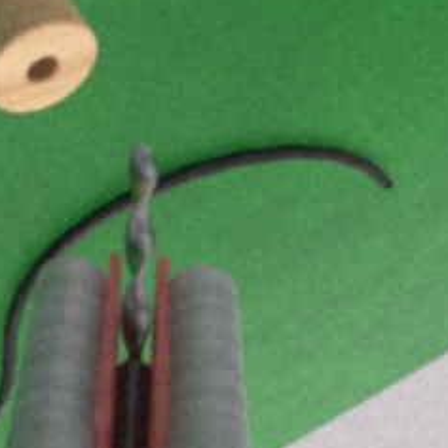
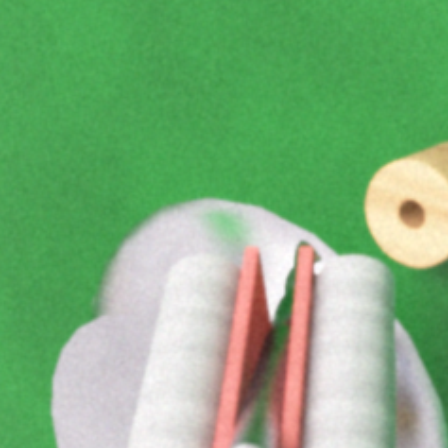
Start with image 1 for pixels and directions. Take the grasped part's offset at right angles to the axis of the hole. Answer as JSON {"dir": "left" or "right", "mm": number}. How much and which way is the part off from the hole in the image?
{"dir": "right", "mm": 6.1}

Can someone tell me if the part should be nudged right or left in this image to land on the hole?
It should be nudged left.

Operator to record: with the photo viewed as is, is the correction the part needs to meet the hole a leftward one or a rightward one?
Leftward

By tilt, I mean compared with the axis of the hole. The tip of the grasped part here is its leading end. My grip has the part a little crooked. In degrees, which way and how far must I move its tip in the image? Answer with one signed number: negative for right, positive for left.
31°

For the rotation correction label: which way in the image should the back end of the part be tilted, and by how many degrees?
Right, 31°

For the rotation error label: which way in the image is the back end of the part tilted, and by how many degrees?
Left, 31°

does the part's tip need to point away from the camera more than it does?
no
